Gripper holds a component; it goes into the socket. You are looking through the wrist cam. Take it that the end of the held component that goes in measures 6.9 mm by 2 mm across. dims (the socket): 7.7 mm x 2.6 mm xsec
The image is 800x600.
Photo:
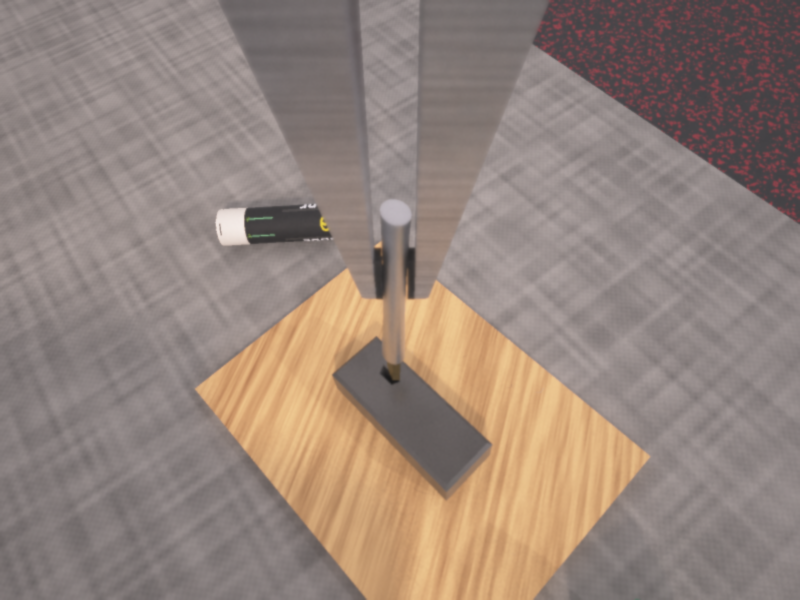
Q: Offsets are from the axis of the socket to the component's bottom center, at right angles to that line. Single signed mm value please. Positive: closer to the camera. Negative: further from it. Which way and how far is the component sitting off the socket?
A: 1.3
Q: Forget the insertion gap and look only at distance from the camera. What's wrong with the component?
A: Too close to the camera.
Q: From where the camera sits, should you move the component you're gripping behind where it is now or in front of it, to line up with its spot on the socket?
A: Behind
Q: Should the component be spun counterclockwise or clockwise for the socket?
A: Counterclockwise
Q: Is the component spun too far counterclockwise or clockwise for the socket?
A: Clockwise
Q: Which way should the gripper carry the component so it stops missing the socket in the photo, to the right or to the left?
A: It should carry it to the left.
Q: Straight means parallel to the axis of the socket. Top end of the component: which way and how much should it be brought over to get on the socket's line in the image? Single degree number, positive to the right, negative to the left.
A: -6°
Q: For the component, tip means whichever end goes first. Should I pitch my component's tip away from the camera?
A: Yes.
